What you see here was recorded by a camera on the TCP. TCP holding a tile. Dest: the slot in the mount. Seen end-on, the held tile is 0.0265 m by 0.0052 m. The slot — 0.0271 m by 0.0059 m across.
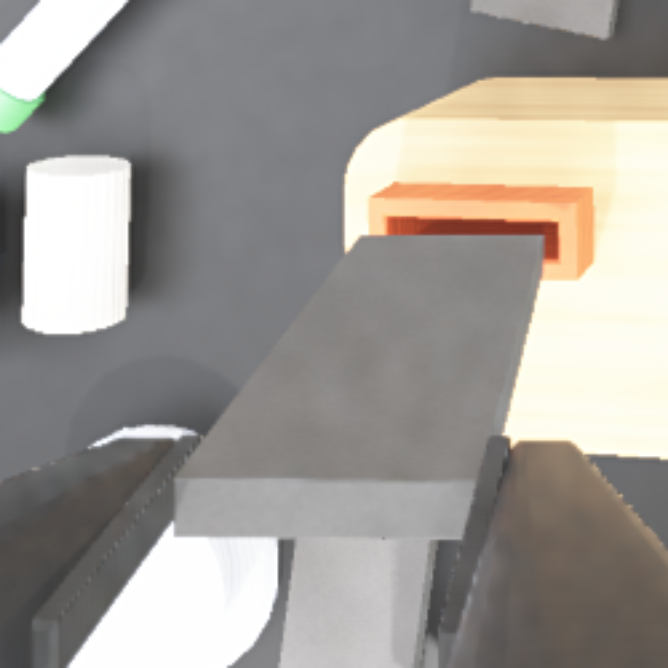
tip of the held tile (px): (451, 252)
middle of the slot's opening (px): (470, 238)
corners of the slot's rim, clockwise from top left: (385, 216), (558, 222), (558, 261), (386, 255)
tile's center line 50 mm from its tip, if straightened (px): (305, 370)
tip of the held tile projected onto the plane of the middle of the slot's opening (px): (470, 237)
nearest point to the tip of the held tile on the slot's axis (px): (451, 254)
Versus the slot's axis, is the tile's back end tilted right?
yes
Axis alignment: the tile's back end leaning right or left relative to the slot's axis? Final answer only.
right
